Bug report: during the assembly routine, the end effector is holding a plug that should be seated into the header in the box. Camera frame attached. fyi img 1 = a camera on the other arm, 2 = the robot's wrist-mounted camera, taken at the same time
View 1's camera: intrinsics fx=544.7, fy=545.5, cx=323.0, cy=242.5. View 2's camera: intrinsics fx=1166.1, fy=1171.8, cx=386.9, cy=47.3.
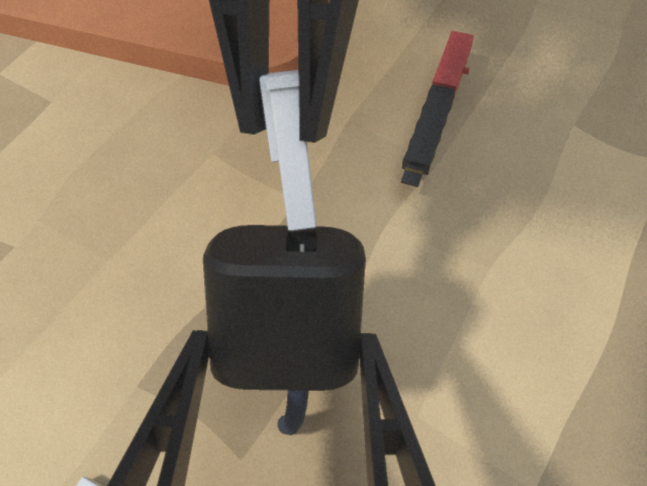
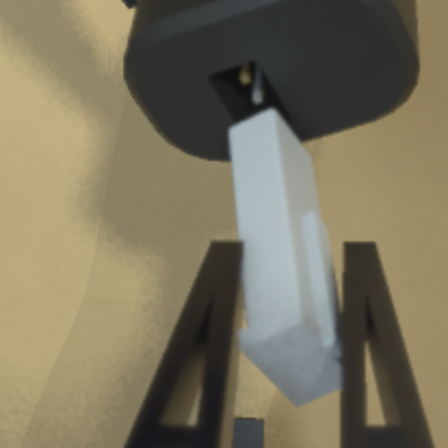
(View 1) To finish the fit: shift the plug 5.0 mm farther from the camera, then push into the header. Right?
No. That move goes the wrong way. Tilt the plug's back end 8° right and 3° closer to the camera, pivoting on its tip. Twist it 4° clockwise, as seen from its back end. Shift the plug 5.0 mm closer to the camera. Then slide it straight in.
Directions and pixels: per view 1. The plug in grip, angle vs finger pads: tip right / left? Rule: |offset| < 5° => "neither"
right
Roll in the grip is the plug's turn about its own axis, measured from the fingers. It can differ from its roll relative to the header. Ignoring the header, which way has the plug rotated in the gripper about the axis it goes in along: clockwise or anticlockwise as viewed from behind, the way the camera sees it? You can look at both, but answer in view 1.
anticlockwise
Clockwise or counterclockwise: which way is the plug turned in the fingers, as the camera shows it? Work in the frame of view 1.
counterclockwise
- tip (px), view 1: (301, 222)
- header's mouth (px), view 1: (301, 241)
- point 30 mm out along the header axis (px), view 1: (304, 79)
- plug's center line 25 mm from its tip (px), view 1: (285, 93)
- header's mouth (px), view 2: (250, 99)
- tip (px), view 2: (270, 143)
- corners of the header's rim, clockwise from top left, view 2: (205, 75), (256, 59), (294, 122), (244, 137)
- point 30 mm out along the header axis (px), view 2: (225, 334)
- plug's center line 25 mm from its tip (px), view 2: (295, 334)
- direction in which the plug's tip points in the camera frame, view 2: [-0.17, -0.62, 0.77]
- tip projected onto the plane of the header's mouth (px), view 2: (271, 131)
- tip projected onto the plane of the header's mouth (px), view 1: (301, 231)
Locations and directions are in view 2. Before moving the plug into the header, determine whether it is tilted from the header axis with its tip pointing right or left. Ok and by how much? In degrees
left, 8°
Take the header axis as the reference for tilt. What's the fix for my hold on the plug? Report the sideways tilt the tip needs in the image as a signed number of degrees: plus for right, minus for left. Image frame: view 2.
8°
